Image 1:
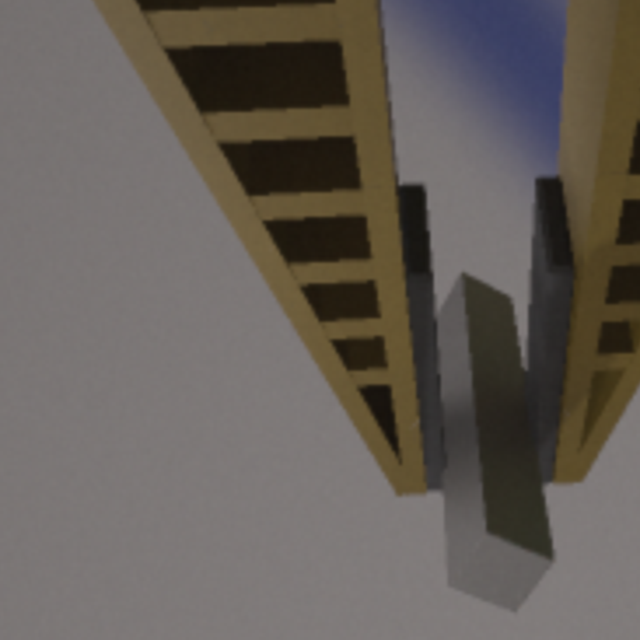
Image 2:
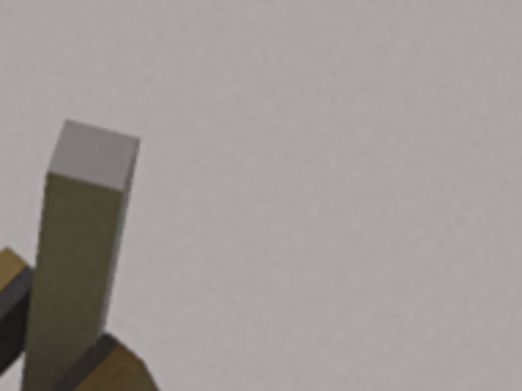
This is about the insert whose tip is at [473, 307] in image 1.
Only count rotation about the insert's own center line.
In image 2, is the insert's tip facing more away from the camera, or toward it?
toward
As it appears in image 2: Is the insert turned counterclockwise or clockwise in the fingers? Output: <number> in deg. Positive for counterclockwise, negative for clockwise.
+31.6
